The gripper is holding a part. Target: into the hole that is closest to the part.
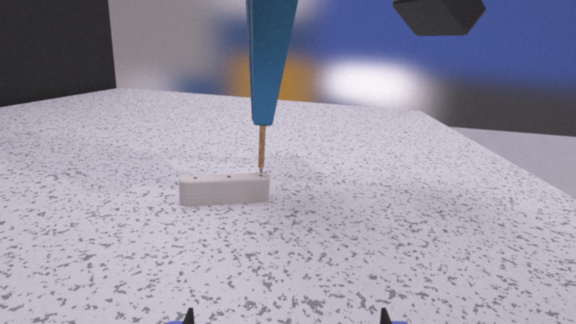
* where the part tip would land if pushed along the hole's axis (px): [260, 175]

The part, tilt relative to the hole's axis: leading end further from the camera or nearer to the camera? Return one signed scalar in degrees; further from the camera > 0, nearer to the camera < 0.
0
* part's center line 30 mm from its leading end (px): [262, 137]
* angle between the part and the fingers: 1°
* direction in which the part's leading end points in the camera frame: [-0.06, 0.95, 0.31]
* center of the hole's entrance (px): [260, 175]
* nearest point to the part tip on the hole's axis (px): [260, 172]

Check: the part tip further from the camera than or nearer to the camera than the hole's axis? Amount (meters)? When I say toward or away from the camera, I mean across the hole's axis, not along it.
Hard to tell from this view: probably between 0.0060 m nearer and 0.0050 m further. A closer look or another angle would help.
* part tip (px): [260, 172]

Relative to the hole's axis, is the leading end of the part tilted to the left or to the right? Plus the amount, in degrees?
0°
